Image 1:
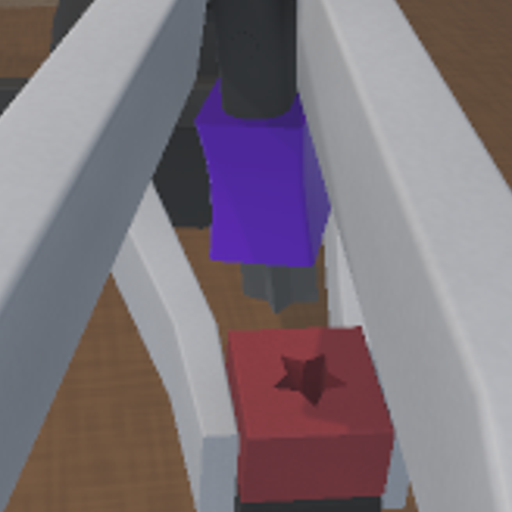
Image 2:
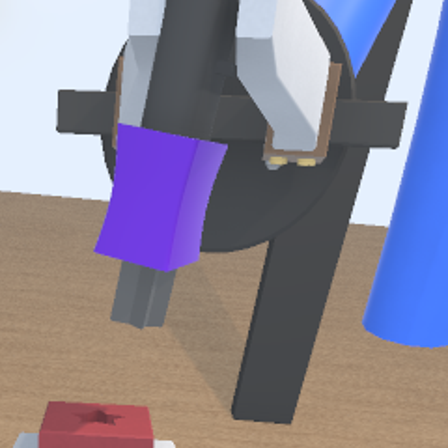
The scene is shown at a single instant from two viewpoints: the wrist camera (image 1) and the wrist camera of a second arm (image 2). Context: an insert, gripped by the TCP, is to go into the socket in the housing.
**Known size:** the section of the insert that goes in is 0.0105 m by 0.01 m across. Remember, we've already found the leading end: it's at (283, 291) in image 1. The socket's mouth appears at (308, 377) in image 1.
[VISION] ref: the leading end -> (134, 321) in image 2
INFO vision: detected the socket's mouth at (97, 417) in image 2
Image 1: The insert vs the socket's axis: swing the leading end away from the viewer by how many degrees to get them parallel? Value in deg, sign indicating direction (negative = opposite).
3

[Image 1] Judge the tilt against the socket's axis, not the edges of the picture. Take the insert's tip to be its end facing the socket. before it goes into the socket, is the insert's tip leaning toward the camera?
yes

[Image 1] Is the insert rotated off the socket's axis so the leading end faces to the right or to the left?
right

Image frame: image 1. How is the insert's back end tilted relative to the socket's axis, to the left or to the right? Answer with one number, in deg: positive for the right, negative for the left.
-9

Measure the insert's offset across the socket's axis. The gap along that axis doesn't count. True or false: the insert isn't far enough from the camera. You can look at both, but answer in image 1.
True

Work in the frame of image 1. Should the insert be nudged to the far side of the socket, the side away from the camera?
Yes

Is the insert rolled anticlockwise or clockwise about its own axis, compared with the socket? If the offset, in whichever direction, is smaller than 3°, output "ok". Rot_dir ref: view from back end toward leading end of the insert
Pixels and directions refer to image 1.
clockwise

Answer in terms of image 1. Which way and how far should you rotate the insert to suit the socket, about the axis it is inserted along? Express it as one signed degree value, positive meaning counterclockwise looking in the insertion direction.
+21°

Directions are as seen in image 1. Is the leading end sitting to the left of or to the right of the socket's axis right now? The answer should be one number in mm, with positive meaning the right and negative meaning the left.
-5.0

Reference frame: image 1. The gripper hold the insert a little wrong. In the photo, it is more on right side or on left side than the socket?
Left side
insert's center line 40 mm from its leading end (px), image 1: (261, 29)
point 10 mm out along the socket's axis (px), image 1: (315, 325)
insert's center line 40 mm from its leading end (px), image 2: (188, 79)
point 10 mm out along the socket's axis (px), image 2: (100, 366)
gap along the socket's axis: 18.4 mm
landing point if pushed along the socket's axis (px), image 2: (126, 415)
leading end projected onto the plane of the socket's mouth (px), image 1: (271, 390)

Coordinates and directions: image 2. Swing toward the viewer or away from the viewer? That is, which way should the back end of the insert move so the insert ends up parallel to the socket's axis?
away
